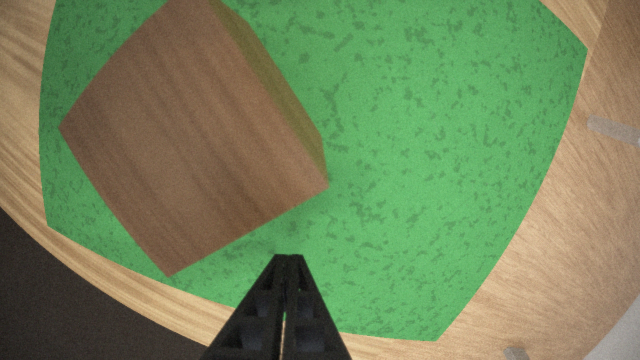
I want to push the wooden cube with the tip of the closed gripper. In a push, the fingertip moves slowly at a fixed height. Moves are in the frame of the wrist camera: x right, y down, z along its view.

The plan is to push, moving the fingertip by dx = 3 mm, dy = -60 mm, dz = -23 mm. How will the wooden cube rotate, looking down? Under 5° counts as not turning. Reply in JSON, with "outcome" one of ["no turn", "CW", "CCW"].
{"outcome": "CCW"}

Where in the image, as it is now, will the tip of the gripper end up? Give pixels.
(290, 123)

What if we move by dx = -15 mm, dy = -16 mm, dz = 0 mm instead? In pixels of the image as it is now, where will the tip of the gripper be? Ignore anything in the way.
(256, 232)
